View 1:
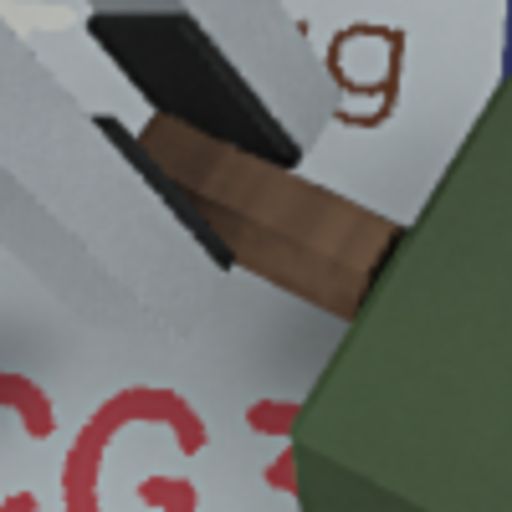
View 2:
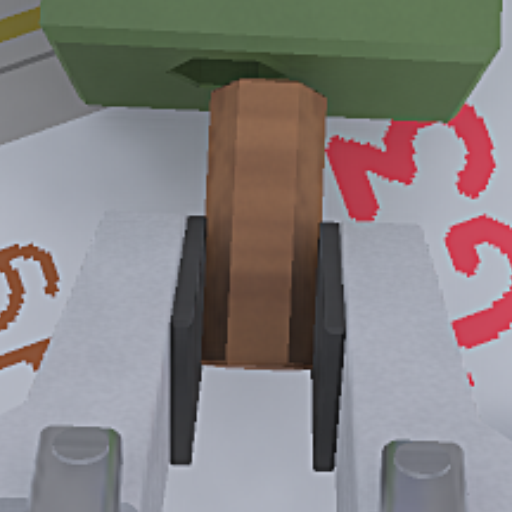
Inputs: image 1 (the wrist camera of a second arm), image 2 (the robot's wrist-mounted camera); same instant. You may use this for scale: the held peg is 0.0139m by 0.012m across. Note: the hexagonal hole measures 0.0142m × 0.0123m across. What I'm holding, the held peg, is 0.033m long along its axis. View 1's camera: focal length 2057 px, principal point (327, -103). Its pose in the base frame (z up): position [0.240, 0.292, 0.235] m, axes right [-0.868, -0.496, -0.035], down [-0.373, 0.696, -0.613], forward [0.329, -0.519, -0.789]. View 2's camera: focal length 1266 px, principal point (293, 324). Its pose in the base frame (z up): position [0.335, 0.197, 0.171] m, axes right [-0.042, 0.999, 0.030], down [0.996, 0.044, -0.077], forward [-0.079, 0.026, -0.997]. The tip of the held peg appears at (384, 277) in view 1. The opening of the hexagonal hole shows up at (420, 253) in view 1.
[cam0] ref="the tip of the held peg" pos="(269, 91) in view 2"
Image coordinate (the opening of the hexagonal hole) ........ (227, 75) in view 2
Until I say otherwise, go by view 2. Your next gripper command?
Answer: Shift the held peg 5.0 mm to the left and 0.9 mm away from the viewer. Then push it straight in.
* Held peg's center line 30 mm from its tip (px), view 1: (164, 168)
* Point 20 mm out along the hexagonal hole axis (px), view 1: (272, 181)
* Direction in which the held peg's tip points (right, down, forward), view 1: [0.87, 0.37, -0.33]
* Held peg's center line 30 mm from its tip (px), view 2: (257, 342)
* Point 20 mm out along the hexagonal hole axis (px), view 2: (219, 240)
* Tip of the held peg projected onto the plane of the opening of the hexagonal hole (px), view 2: (269, 75)
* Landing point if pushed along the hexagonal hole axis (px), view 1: (399, 284)
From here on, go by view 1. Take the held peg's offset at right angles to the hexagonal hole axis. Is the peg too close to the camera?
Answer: Yes.
